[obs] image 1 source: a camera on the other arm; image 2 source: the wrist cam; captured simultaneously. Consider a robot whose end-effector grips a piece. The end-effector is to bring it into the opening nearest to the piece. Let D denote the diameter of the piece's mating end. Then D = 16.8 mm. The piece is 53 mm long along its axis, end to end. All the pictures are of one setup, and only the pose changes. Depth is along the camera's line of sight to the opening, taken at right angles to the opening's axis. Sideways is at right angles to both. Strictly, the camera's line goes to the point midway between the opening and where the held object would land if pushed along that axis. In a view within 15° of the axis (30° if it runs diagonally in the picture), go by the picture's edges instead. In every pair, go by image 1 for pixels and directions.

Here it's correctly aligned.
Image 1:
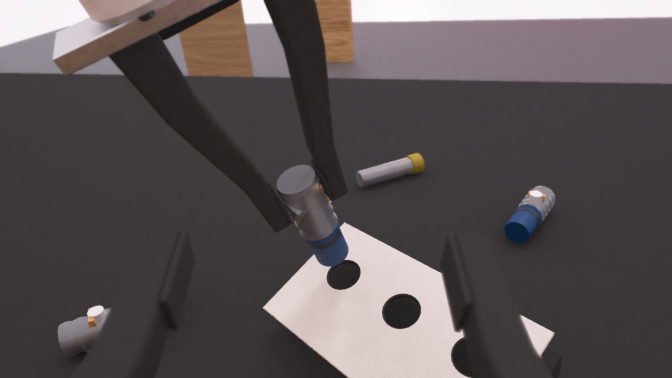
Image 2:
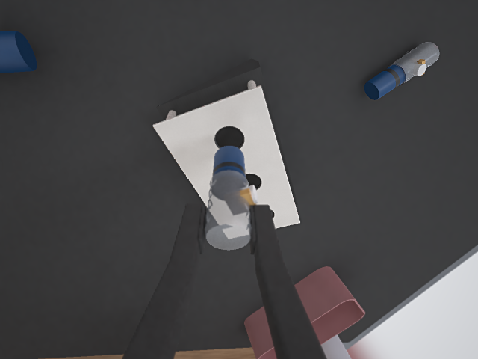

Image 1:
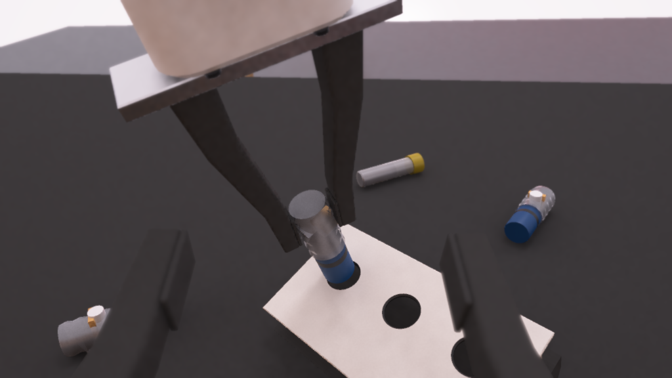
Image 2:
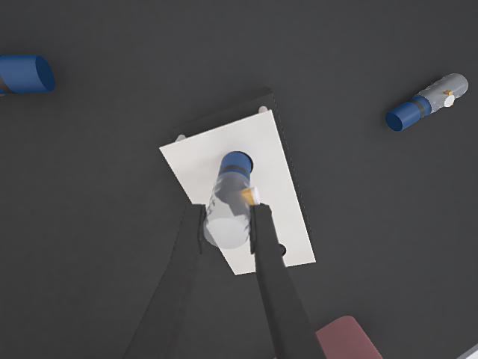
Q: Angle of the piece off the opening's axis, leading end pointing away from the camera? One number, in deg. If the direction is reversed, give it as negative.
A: 1

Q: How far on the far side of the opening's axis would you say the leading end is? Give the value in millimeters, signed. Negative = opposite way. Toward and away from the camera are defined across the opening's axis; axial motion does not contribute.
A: 1.9

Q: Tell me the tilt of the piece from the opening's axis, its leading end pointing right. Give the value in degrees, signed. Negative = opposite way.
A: 0

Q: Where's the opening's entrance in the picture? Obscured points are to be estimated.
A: (343, 274)

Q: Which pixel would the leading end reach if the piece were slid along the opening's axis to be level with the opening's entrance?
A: (340, 272)

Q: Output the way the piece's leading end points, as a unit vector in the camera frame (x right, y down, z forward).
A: [0.28, 0.68, 0.68]
